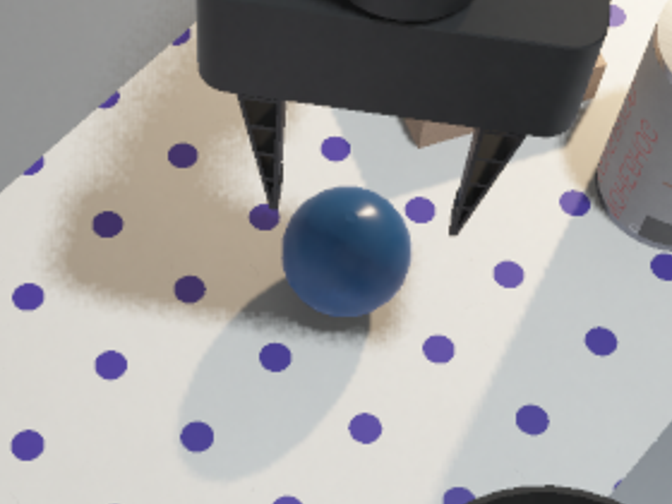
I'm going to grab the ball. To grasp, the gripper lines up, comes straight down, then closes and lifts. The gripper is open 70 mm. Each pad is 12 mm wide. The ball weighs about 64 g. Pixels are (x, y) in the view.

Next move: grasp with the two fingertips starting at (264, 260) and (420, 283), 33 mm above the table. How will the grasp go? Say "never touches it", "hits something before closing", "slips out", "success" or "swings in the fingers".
success
